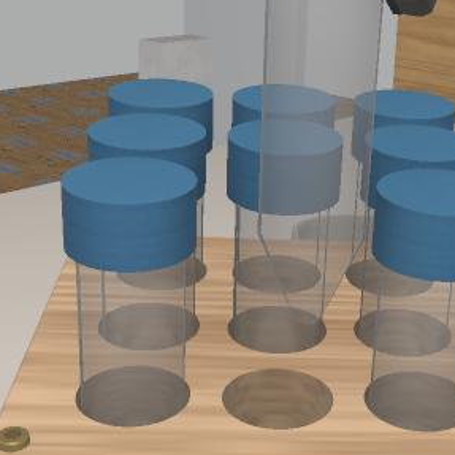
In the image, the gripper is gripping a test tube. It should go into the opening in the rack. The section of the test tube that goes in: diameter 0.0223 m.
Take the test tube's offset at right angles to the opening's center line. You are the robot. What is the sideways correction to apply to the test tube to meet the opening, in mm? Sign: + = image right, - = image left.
-5 mm
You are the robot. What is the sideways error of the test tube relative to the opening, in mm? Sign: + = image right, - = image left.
+5 mm
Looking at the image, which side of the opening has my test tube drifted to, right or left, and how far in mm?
Right, 5 mm
